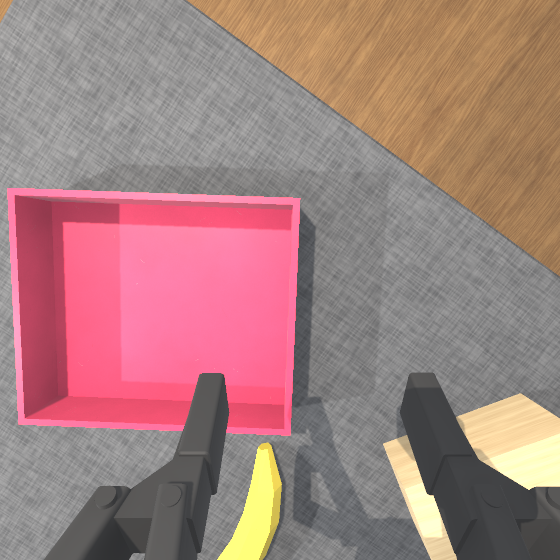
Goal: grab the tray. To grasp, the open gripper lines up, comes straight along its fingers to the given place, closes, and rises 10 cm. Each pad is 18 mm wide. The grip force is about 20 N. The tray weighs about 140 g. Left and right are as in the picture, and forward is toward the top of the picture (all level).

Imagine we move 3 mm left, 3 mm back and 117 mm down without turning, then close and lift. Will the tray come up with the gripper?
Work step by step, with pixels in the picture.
Open fingertips: (250, 323) and (340, 323)
Their height above the table: 11 mm
Way in: clear.
The fingers overlap it by 31 mm from their tips.
Width at the pads: 4 mm
Once gripped, the pads press on it head-on.
Weight: about 140 g
Center of mass: (167, 308)
The pads can hold that.
Answer: Yes
